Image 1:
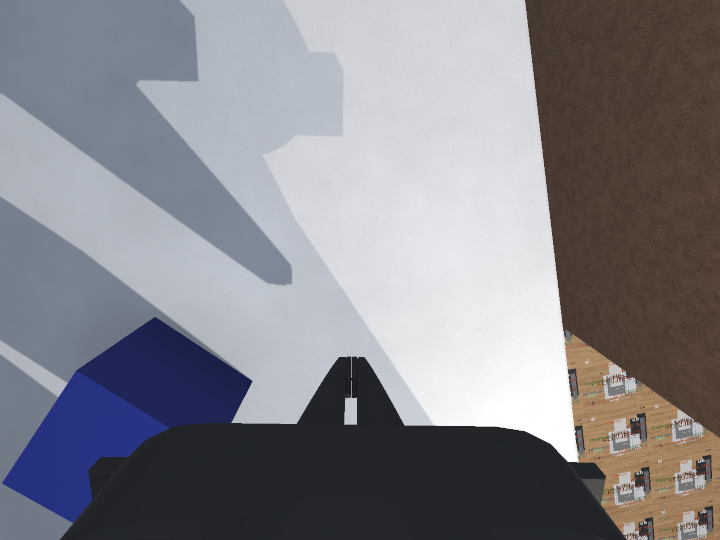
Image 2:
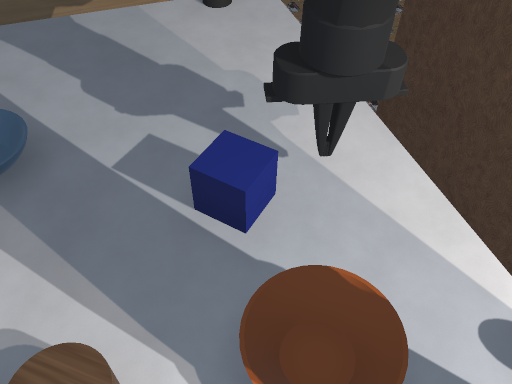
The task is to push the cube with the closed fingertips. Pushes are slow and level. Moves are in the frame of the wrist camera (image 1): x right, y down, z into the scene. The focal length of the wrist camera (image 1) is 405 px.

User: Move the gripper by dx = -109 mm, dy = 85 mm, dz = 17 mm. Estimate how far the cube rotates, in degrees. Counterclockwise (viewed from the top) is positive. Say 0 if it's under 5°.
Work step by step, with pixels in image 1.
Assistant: The push goes from (351, 365) to (131, 528).
In image 1, it goes mostly left.
The center of mass is at (146, 424).
The push's line passes below the center of mass.
Pushing left, below the center of mass, turns it clockwise.
Answer: -12

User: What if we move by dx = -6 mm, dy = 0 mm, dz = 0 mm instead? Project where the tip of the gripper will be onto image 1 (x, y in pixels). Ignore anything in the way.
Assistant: (339, 365)

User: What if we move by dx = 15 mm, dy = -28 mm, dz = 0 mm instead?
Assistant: (385, 304)

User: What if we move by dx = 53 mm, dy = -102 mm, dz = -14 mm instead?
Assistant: (478, 128)

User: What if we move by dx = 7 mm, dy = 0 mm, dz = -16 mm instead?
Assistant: (366, 374)

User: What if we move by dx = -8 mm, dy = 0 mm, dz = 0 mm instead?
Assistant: (333, 365)
